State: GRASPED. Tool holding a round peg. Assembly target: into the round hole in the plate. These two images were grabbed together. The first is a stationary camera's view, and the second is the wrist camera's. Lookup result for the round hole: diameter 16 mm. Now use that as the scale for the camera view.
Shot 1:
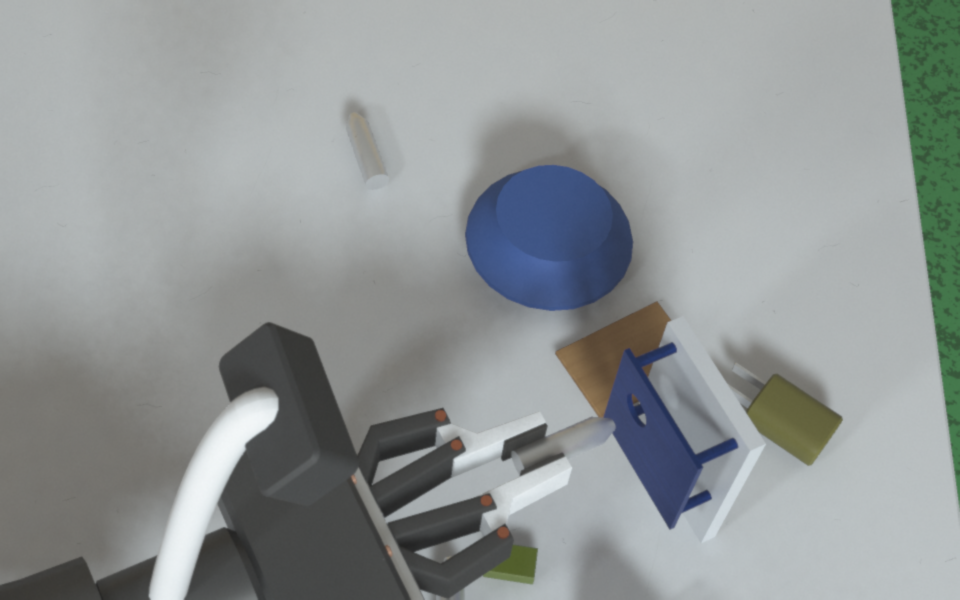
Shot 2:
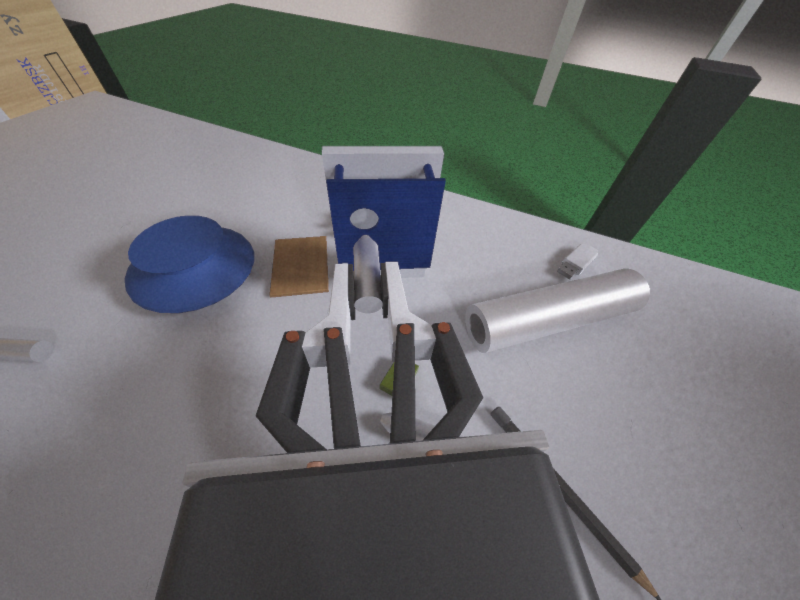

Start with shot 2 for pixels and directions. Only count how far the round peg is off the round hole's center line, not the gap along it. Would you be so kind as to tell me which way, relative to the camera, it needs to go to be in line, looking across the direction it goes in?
Toward the camera
